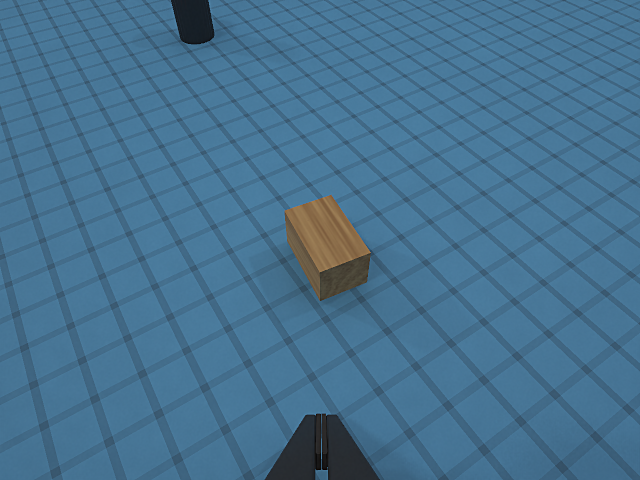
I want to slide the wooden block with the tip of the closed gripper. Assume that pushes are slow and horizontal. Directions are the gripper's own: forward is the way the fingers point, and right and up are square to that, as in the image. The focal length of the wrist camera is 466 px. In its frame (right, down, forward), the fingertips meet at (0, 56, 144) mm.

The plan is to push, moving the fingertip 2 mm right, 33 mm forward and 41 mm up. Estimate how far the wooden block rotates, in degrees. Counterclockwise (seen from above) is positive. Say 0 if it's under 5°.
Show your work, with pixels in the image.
The push goes from (321, 420) to (325, 278).
In the image, it goes mostly up.
The center of mass is at (325, 246).
The push's line passes through the center of mass.
Pushing up, through the center of mass, slides it with almost no turn.
Answer: 0
